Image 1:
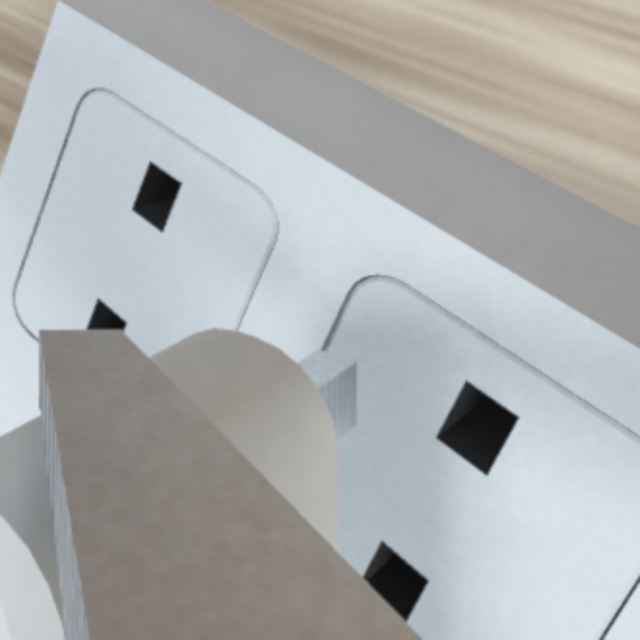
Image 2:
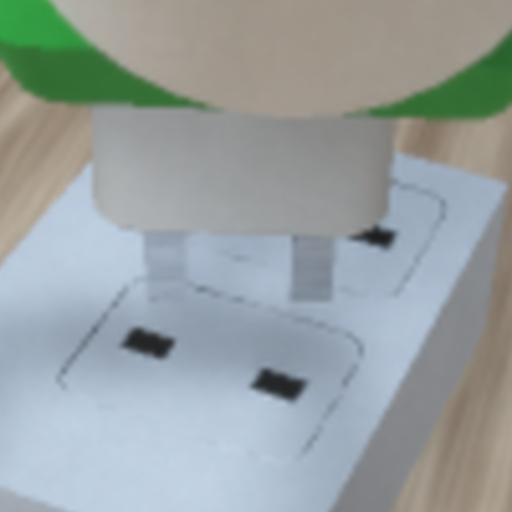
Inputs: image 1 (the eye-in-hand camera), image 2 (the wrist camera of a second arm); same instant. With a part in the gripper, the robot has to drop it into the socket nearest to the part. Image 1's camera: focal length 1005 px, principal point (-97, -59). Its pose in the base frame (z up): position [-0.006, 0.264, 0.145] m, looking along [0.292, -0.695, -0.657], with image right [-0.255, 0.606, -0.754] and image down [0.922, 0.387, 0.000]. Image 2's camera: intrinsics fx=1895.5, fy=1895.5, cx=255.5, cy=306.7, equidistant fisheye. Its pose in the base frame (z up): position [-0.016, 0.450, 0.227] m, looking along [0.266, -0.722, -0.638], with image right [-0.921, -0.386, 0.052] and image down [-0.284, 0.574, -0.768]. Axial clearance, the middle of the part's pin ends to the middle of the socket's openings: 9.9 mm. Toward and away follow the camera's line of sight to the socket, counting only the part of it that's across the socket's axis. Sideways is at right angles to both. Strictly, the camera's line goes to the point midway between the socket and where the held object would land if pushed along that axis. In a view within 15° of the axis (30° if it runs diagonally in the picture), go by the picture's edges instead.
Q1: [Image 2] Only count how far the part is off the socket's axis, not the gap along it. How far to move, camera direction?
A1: 5 mm toward the camera.

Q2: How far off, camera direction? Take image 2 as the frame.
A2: 5 mm too far from the camera.

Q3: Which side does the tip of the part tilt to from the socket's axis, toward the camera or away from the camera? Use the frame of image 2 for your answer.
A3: away

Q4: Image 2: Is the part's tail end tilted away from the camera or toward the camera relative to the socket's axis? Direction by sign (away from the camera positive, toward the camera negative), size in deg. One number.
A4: -2

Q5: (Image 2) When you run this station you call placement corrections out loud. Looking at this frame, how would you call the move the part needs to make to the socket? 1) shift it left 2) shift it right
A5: 1

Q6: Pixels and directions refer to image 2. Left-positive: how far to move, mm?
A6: 3 mm

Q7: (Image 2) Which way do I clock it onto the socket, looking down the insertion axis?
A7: Clockwise
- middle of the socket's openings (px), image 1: (432, 509)
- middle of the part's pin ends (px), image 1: (340, 491)
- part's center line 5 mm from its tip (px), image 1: (317, 511)
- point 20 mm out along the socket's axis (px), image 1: (344, 590)
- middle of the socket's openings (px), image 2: (213, 364)
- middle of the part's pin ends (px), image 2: (238, 293)
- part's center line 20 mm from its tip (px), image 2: (241, 190)
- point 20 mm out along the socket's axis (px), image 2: (218, 262)
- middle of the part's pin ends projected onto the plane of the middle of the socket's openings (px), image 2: (235, 343)
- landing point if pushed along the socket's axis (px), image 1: (382, 458)

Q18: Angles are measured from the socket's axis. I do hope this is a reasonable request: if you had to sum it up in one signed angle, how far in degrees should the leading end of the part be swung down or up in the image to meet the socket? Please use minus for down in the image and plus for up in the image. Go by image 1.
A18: -2°
